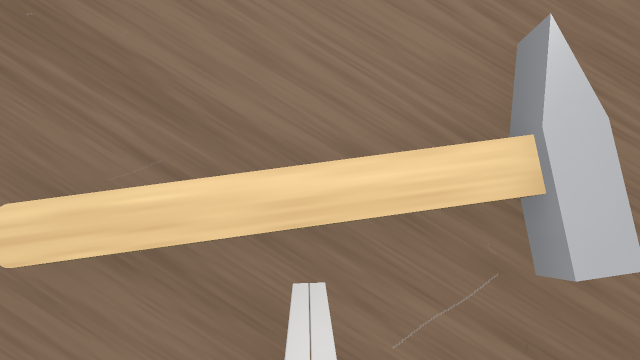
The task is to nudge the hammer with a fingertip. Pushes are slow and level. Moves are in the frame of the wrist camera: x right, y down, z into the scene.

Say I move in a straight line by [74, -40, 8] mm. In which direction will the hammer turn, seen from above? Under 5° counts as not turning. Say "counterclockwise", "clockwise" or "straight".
clockwise

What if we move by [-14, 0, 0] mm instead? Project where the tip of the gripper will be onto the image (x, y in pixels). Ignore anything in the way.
[268, 297]
